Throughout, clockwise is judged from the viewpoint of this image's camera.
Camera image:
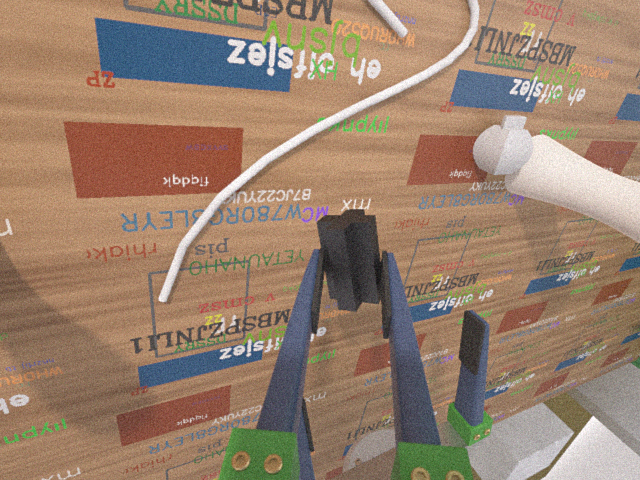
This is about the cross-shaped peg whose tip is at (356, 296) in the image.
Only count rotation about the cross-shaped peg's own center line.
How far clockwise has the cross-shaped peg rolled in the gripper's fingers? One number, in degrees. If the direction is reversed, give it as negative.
21
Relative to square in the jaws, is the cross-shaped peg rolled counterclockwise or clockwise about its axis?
Clockwise
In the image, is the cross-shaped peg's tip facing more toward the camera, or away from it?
Away
